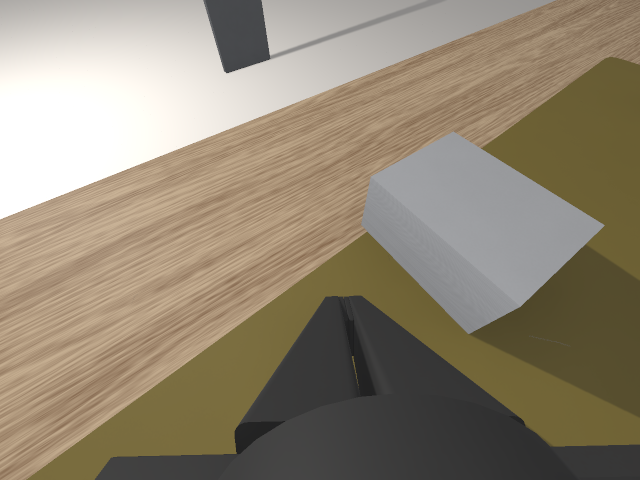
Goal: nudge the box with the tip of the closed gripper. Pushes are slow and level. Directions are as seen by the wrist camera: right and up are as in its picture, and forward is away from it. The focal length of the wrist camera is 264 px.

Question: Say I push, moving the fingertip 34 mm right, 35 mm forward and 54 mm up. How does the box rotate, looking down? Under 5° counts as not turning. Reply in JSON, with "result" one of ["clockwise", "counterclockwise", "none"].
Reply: {"result": "clockwise"}
